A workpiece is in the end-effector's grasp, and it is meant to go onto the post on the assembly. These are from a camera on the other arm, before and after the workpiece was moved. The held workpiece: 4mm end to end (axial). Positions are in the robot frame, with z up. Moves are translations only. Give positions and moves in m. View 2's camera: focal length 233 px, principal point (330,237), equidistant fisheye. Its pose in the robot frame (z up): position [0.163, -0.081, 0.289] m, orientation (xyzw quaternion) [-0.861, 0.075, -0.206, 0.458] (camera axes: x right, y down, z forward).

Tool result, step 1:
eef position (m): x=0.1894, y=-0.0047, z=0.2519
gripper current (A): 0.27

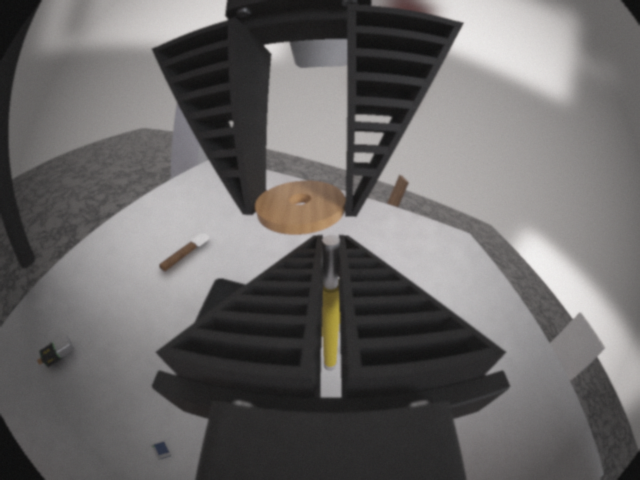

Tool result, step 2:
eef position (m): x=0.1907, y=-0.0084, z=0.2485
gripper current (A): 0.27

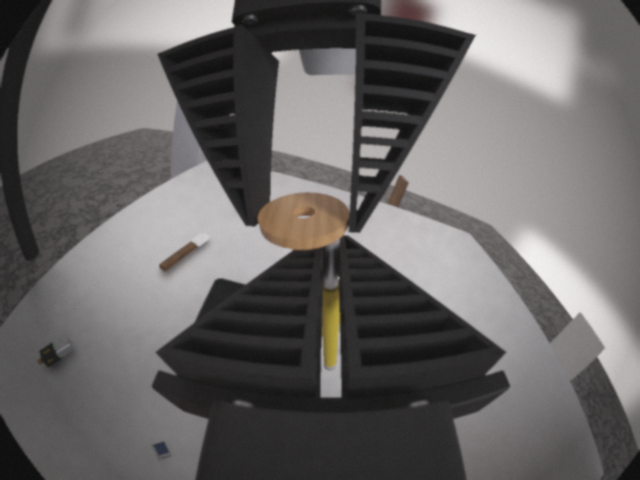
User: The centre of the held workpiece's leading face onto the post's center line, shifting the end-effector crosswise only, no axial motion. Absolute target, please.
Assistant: x=0.1997, y=-0.0118, z=0.2513

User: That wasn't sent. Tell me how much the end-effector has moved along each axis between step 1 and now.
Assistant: x=0.0013, y=-0.0037, z=-0.0034
